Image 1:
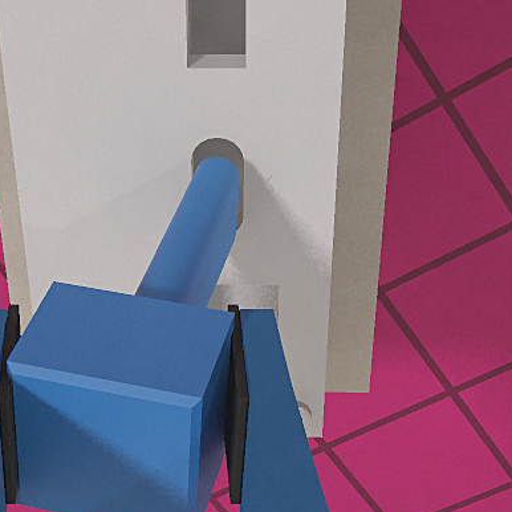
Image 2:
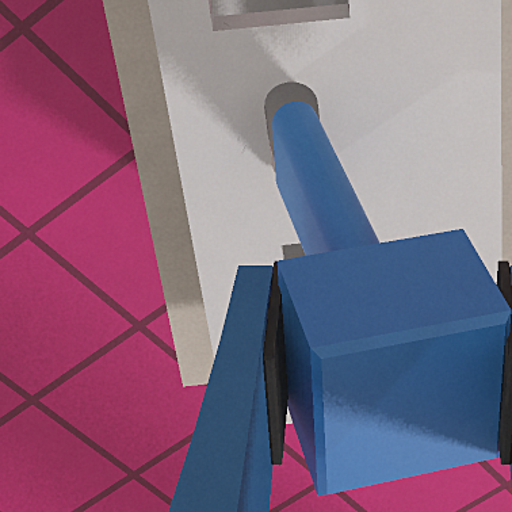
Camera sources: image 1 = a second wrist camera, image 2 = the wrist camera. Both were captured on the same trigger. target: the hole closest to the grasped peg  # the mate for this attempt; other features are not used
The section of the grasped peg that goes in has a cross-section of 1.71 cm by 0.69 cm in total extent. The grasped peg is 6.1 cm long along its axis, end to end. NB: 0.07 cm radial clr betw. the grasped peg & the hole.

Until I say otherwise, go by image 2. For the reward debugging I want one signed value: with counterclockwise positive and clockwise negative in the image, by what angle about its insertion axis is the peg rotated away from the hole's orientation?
-3°
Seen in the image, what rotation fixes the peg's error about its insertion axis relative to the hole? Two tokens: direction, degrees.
anticlockwise 3
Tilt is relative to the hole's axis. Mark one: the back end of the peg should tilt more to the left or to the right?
left
